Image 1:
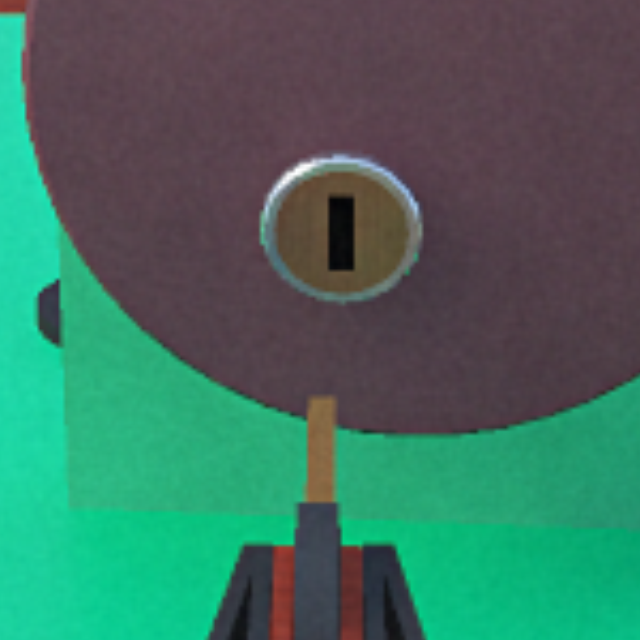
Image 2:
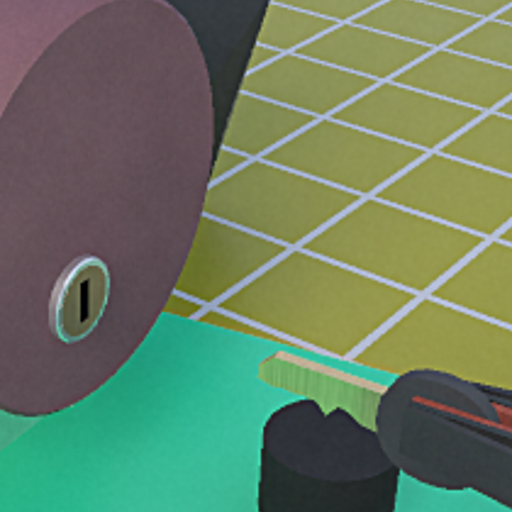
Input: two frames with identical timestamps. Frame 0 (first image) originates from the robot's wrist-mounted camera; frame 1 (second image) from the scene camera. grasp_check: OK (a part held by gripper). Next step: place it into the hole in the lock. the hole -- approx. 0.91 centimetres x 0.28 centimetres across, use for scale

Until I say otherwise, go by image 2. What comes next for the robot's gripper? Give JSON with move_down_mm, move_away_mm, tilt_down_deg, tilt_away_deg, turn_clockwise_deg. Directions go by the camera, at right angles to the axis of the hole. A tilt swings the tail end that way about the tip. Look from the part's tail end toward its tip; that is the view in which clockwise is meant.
{"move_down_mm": 0.0, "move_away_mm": 0.0, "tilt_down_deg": 2, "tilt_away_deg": -2, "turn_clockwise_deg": 1}
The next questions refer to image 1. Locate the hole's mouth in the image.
(341, 233)
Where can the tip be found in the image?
(322, 422)
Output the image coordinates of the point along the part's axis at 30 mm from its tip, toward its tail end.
(318, 614)
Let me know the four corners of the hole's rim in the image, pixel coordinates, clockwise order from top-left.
(329, 194), (354, 195), (353, 271), (328, 270)
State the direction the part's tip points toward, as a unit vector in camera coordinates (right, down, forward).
[0.00, -0.39, 0.92]
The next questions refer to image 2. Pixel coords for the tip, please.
(261, 368)
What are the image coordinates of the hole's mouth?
(84, 300)
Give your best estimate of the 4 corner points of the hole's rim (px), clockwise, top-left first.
(80, 283), (88, 278), (88, 317), (80, 323)
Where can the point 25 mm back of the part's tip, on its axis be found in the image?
(385, 411)
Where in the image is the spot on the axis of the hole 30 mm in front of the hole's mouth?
(213, 350)
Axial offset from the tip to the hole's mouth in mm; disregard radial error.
40.4 mm
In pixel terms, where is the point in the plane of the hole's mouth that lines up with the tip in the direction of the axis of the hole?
(84, 301)
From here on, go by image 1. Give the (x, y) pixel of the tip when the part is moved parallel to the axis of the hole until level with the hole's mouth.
(341, 233)
